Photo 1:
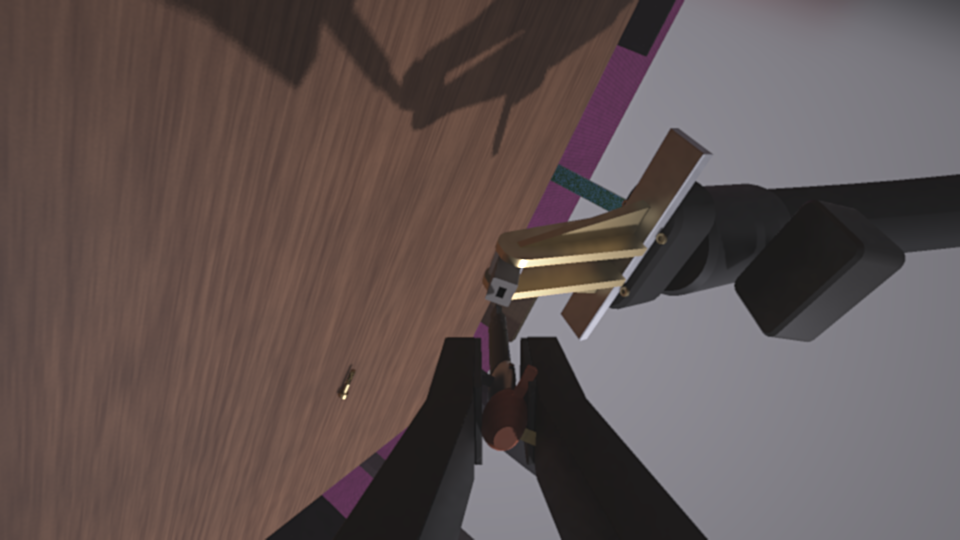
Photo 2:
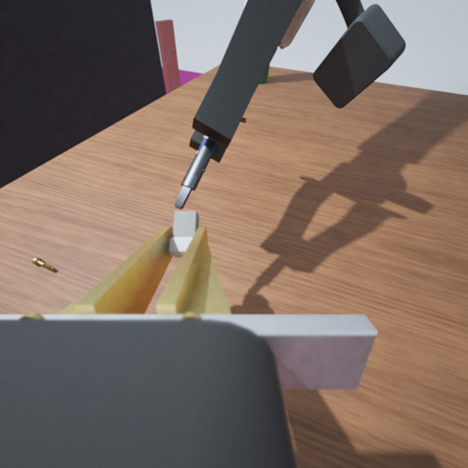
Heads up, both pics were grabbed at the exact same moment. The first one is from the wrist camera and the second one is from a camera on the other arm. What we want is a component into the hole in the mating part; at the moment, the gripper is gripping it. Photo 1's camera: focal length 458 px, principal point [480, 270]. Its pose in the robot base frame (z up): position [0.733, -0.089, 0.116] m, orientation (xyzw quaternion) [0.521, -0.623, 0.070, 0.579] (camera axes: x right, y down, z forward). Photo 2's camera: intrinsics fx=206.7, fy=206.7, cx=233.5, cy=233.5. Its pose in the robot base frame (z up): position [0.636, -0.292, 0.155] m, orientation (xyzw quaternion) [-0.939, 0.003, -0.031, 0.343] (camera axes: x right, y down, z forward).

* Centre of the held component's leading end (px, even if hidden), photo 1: [495, 309]
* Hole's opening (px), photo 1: [501, 292]
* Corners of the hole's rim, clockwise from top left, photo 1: [499, 286], [506, 288], [502, 298], [495, 296]
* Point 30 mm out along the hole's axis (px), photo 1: [487, 353]
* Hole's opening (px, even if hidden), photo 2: [187, 213]
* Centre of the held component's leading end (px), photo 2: [177, 207]
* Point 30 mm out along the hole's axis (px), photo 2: [190, 167]
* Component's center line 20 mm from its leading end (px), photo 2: [192, 177]
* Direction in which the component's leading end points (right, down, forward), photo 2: [-0.39, 0.90, -0.18]
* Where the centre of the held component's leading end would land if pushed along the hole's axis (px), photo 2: [177, 213]
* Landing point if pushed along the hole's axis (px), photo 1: [497, 302]

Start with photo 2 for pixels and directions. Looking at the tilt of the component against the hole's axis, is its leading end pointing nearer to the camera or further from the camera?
Further

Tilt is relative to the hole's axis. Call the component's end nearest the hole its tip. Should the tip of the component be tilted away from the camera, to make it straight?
No

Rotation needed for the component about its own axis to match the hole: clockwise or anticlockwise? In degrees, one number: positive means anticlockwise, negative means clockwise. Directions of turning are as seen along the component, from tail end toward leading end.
8

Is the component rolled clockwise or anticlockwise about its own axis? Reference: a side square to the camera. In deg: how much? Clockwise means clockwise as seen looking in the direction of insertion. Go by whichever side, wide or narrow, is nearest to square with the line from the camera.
Hard to tell from this view: probably between 37° clockwise and 15° anticlockwise. I'd look again from closer, or from another side.

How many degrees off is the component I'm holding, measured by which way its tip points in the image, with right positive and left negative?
-21°

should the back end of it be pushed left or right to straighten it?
left

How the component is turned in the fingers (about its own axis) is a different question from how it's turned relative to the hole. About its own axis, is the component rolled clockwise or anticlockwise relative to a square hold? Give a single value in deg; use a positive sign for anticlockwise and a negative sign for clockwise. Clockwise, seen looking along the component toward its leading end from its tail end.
-26

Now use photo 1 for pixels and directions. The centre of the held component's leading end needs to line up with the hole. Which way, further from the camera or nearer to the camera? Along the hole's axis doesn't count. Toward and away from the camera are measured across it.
Nearer
